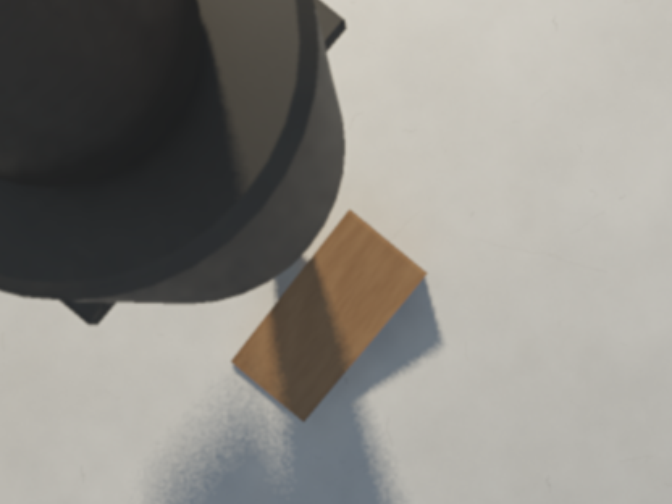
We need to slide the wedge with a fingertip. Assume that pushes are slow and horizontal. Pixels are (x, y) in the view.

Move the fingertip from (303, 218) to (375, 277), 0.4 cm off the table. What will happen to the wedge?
It slides, and turns clockwise by about 30° (seen from above).
